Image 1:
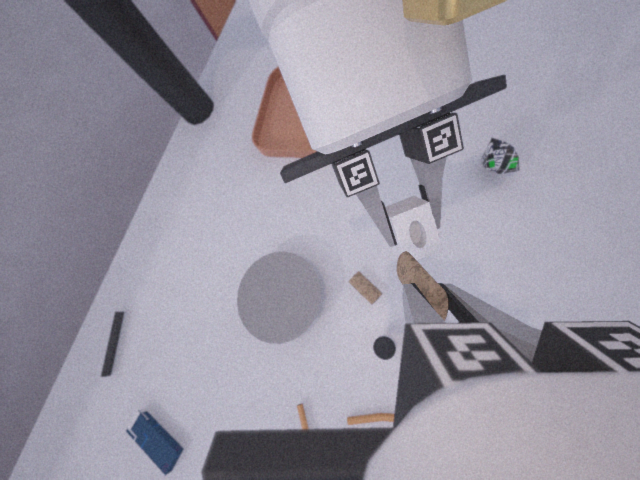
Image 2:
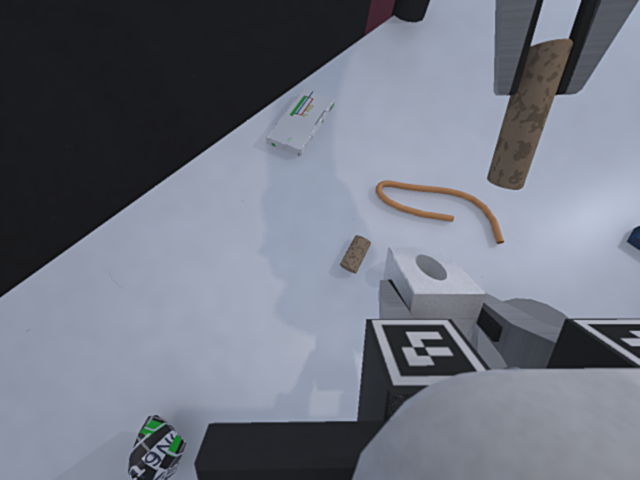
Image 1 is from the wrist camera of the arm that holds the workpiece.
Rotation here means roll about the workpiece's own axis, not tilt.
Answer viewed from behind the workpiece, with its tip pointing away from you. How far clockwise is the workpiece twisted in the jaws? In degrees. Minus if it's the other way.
-7
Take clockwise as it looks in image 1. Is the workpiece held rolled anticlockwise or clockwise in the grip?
anticlockwise
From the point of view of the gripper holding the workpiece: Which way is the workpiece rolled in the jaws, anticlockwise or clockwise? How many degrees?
anticlockwise, 7°
